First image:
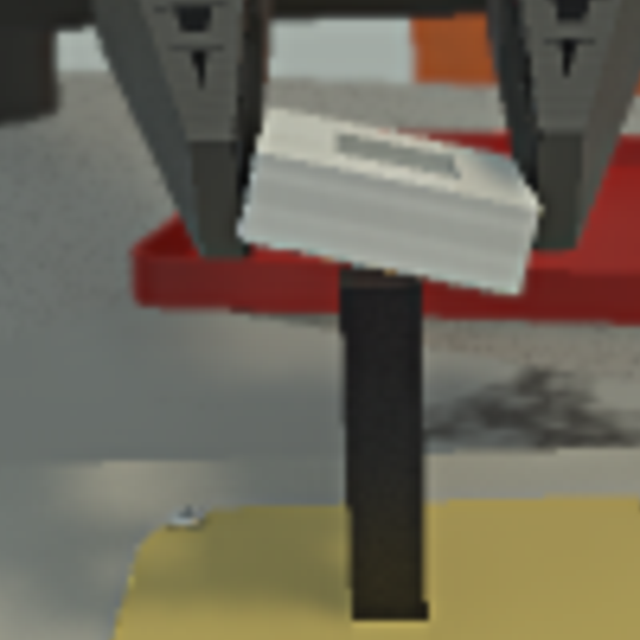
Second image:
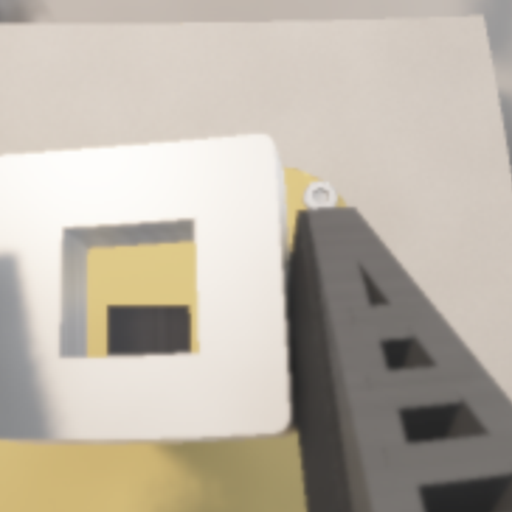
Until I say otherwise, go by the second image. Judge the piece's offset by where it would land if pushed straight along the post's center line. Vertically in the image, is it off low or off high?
High

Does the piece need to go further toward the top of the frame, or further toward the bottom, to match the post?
Further toward the bottom

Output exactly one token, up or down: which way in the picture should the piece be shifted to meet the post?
down

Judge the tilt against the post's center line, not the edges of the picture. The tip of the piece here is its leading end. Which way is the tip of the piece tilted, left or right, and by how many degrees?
Right, 13.4 degrees

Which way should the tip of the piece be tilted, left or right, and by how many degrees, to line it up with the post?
Left, 13.4 degrees
